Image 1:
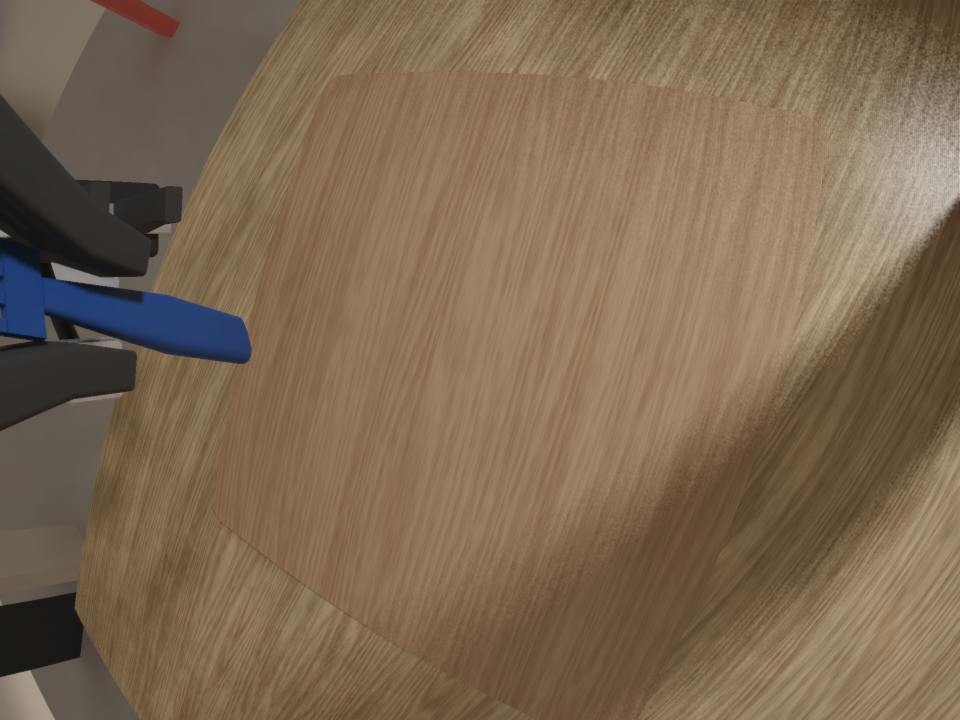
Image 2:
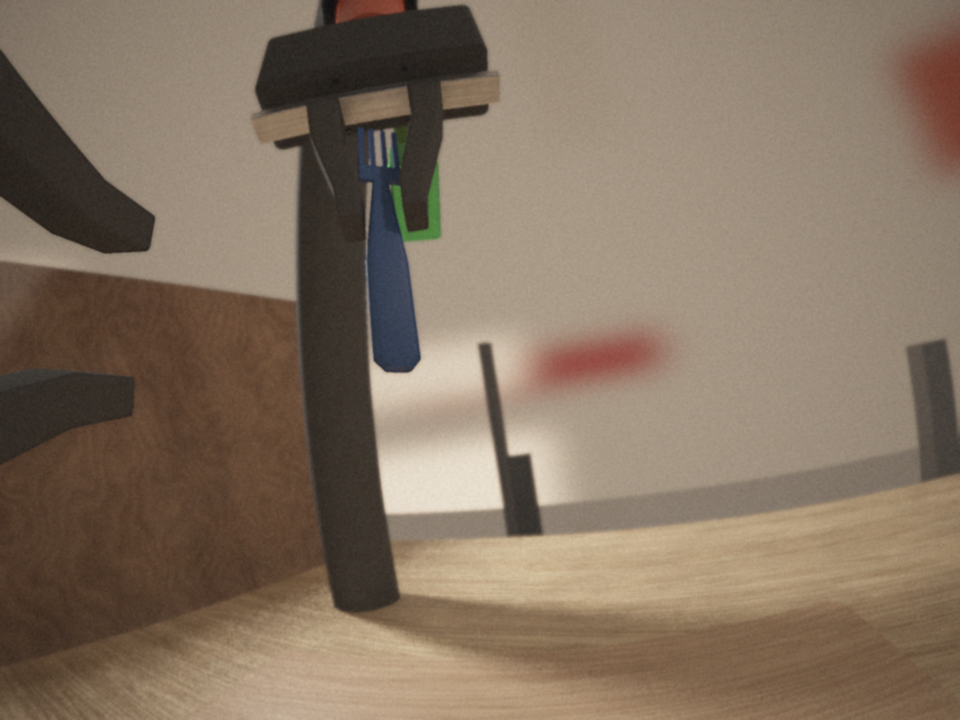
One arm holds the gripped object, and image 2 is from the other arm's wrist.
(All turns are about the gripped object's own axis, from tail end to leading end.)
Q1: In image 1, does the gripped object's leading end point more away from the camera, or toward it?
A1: away
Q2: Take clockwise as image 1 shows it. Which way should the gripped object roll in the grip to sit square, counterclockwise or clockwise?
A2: clockwise
